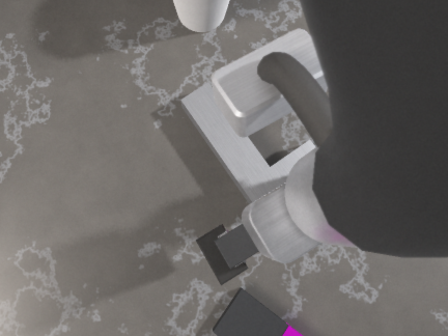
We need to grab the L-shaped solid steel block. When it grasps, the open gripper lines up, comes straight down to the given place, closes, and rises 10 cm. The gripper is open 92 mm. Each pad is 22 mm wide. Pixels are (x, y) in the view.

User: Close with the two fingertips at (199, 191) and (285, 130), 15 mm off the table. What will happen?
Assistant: It's held firmly, and lifts cleanly.
